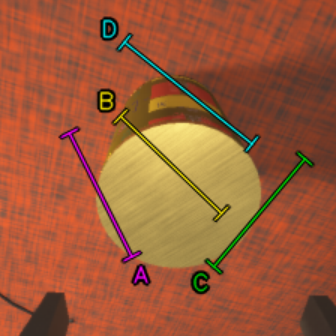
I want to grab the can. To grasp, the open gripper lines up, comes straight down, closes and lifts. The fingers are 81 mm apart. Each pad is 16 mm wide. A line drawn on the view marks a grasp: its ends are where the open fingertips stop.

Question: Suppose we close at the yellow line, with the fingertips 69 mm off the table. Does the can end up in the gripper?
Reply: Yes
